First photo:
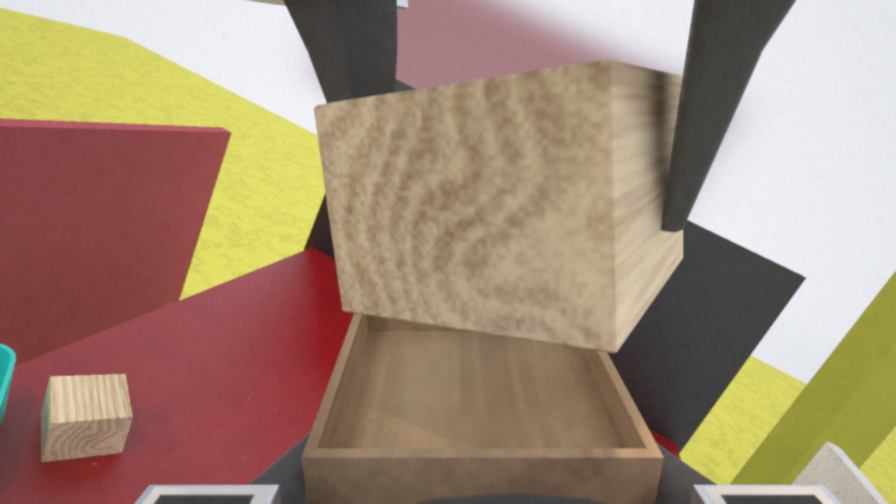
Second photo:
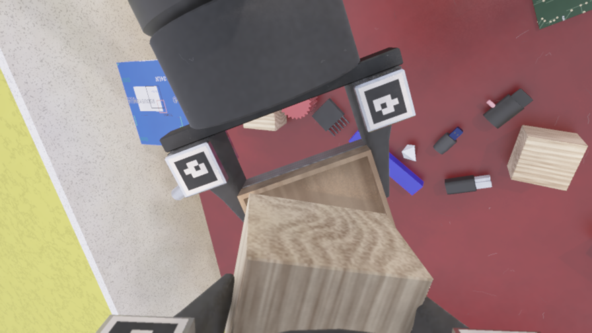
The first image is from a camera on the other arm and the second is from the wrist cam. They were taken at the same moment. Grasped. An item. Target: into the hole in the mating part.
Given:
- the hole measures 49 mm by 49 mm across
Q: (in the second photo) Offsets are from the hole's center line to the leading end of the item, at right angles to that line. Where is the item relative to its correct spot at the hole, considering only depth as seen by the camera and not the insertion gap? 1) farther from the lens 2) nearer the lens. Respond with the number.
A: 1

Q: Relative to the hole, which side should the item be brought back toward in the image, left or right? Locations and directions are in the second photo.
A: Right

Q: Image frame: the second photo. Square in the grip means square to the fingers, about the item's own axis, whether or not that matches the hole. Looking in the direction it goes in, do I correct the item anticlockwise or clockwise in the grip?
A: anticlockwise

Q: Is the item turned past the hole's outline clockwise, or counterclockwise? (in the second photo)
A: clockwise

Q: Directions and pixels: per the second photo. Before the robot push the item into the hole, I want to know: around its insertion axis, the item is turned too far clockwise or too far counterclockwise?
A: Too far clockwise

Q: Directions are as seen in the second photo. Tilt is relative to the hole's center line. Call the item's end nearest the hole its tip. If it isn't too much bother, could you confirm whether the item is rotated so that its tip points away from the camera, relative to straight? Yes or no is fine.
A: No

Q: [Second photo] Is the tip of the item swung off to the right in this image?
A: No.
